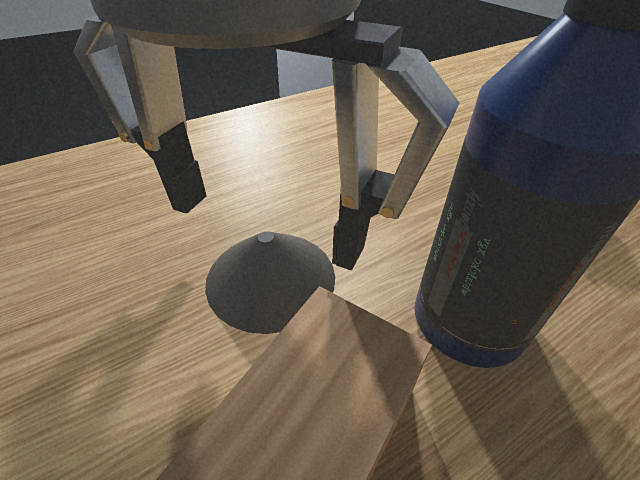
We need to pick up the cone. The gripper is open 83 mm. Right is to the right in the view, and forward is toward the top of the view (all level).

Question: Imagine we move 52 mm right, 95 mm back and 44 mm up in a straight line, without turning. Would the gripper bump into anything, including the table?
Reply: No.
